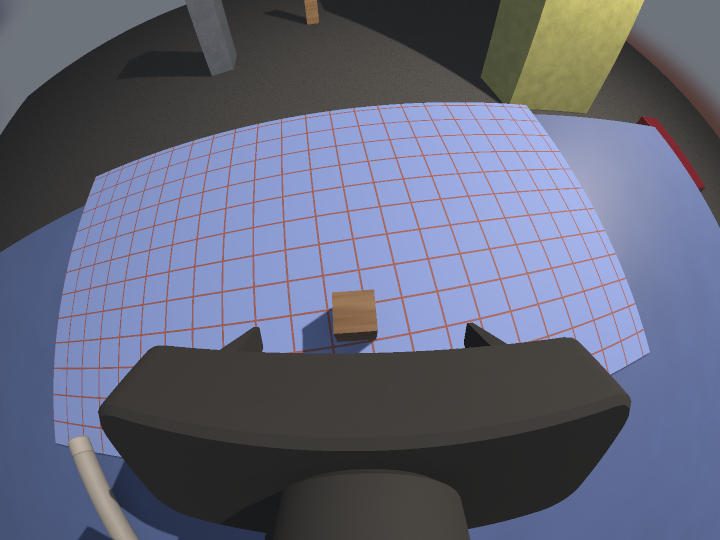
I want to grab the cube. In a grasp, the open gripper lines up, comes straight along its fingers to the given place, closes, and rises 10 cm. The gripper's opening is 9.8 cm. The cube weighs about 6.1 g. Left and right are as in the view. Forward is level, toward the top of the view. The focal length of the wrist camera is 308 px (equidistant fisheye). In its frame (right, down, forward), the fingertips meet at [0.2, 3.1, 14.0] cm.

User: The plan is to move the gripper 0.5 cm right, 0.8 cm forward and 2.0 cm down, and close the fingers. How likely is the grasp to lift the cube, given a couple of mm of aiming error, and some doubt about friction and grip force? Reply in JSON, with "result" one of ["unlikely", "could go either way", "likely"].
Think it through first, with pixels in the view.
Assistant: Open fingertips: [282, 330] and [461, 326]
Their height above the table: 0.8 cm
Way in: clear.
The fingers overlap it by 1.2 cm from their tips.
Width at the pads: 2.2 cm
Once gripped, the pads press on it head-on.
Weight: about 6.1 g
Center of mass: [354, 316]
The pads can hold that.
Answer: {"result": "likely"}
